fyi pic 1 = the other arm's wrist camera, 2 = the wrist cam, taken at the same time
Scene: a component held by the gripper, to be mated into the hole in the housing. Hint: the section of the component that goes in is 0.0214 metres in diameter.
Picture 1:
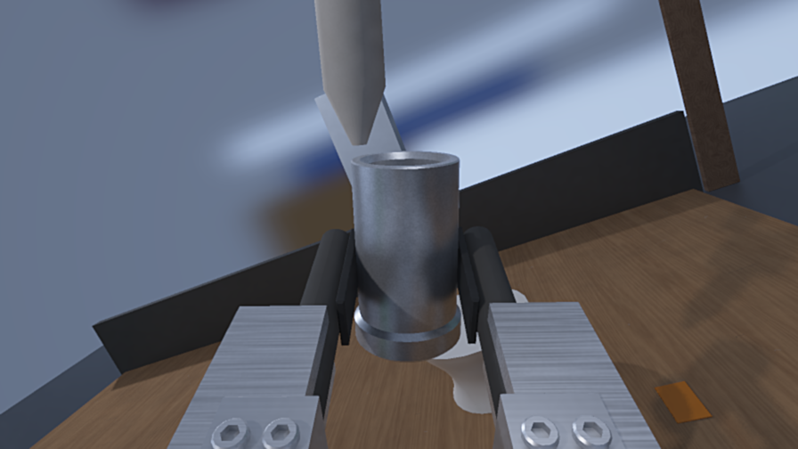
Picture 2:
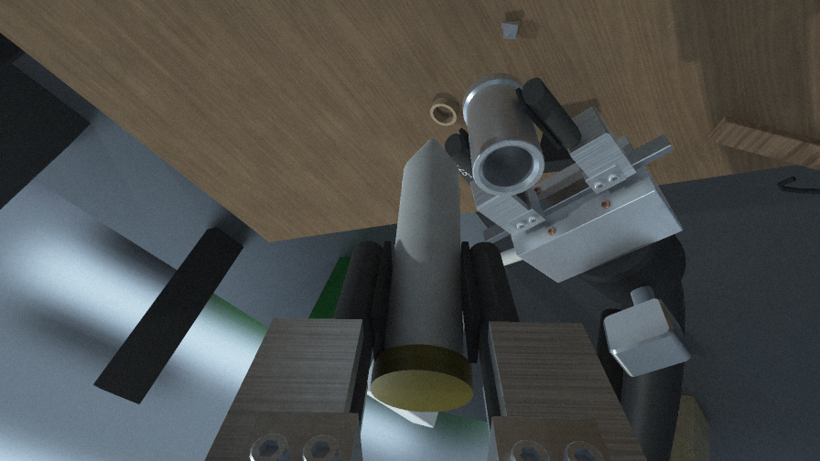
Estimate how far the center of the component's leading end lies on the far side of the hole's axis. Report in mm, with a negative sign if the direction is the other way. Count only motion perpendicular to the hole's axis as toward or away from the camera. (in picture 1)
32.8

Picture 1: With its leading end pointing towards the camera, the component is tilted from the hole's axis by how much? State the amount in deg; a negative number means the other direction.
1

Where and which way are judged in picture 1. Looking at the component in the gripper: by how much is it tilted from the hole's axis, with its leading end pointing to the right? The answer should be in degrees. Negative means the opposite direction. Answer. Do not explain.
2

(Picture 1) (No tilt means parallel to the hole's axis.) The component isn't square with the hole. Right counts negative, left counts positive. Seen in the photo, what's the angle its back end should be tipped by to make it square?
-2°
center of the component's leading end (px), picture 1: x=359, y=144
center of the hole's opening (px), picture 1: x=405, y=158
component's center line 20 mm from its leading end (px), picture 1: x=354, y=85
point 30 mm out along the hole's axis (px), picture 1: x=403, y=43
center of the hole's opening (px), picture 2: x=508, y=169
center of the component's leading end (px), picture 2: x=432, y=144
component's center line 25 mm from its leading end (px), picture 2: x=430, y=184
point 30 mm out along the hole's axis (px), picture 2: x=518, y=218
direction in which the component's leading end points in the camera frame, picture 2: [0.06, -0.73, 0.68]
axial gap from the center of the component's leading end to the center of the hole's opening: 0.4 mm
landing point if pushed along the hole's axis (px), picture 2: x=432, y=144
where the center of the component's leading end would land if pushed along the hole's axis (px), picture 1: x=359, y=145

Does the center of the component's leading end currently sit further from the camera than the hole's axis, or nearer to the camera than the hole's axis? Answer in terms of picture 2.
nearer
